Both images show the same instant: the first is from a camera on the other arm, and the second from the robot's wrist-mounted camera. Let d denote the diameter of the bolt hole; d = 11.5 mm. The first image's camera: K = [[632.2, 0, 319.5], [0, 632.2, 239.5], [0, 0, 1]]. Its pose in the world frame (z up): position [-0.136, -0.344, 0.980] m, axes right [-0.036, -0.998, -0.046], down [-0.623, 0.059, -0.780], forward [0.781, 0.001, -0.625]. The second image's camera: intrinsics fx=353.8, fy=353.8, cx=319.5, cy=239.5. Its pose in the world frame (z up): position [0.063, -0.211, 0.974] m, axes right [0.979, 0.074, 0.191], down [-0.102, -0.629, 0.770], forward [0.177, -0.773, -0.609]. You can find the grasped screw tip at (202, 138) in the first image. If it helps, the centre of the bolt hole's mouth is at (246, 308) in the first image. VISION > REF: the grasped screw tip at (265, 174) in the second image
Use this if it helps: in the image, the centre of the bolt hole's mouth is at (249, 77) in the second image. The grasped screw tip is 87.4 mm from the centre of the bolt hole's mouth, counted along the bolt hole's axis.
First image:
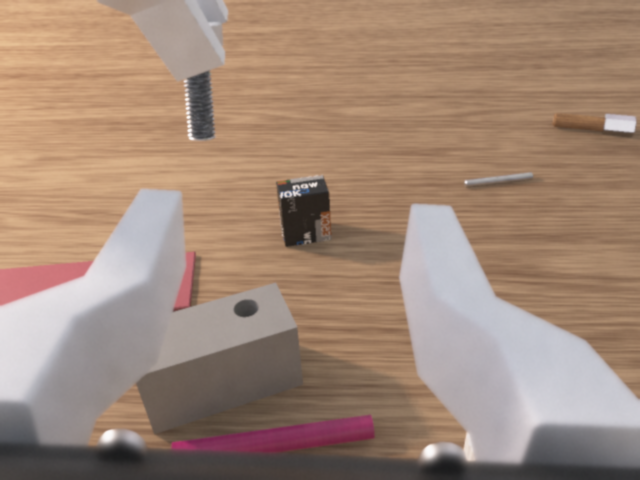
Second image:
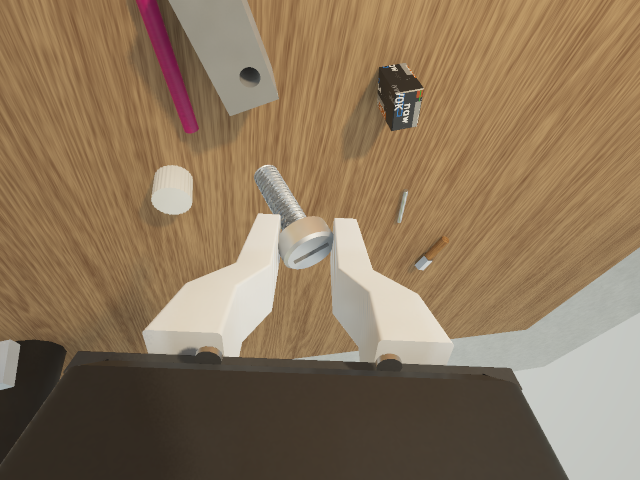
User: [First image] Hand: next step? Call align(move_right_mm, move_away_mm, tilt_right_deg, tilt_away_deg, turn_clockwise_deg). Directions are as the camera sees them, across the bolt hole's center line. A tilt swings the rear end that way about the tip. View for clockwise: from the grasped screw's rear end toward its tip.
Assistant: align(5.5, -1.3, -6, -16, 0)
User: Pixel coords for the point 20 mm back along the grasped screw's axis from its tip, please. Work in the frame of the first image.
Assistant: (198, 82)
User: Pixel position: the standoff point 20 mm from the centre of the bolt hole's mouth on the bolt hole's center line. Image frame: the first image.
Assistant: (240, 275)
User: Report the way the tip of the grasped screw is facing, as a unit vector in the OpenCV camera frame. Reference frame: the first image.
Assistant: [0.00, 0.93, 0.38]
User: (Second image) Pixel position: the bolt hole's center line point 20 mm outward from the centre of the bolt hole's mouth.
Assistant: (252, 96)
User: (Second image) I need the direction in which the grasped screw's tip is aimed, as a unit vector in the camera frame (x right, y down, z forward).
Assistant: [-0.46, -0.74, 0.49]
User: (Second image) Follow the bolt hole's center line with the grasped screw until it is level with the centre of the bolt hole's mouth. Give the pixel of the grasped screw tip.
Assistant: (249, 67)
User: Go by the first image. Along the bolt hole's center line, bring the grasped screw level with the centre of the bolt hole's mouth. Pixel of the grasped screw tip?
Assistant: (233, 308)
